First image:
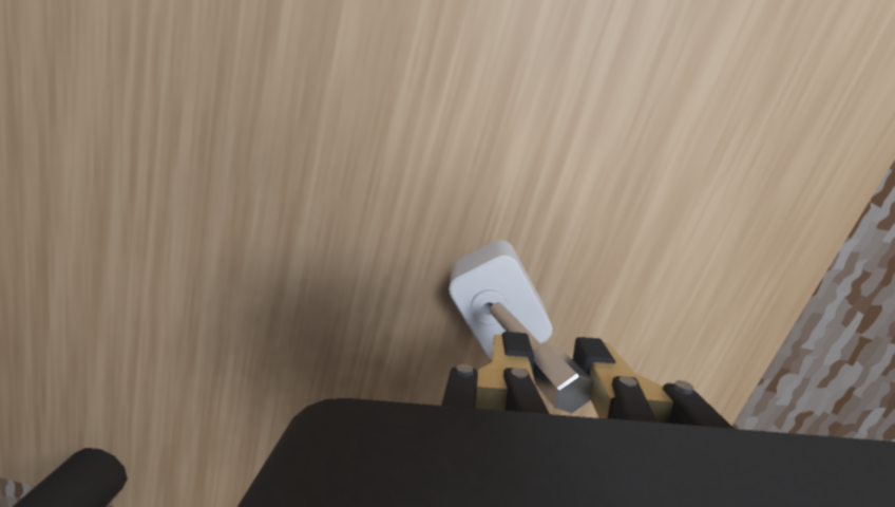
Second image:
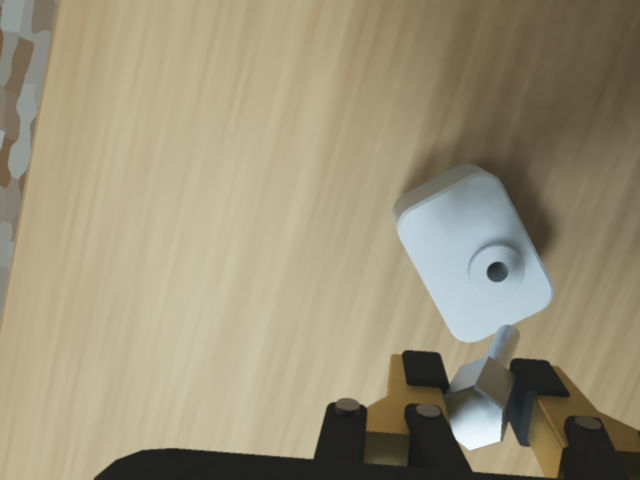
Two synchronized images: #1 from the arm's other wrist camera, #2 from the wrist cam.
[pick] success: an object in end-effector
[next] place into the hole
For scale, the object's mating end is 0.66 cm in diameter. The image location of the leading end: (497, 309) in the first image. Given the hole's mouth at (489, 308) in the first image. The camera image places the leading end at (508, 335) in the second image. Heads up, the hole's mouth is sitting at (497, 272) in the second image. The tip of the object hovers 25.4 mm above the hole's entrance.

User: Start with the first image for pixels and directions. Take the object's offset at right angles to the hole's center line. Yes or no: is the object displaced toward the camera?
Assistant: Yes
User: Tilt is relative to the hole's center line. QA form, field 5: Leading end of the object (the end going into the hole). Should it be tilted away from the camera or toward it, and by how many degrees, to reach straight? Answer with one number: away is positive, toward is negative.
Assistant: 5.7°
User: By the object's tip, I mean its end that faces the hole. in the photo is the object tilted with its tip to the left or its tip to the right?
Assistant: left
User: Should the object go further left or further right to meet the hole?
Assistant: left
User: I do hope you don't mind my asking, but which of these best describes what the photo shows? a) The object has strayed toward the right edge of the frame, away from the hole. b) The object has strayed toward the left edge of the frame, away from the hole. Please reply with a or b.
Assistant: a
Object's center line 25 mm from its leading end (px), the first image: (524, 339)
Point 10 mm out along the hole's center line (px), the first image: (490, 318)
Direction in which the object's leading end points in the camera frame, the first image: [-0.30, -0.34, 0.89]
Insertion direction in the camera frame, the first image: [0.05, -0.31, 0.95]
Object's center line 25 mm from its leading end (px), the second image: (495, 365)
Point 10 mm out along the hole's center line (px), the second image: (504, 280)
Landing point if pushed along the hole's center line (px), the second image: (489, 306)
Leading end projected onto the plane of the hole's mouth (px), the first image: (493, 286)
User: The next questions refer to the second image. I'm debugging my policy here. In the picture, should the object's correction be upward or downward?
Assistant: Upward
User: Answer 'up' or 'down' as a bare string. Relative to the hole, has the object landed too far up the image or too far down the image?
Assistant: down
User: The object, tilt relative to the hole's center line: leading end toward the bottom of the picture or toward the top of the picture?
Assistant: Down
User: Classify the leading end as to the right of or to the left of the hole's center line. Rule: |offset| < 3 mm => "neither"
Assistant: neither
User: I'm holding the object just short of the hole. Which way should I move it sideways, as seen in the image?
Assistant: Right.
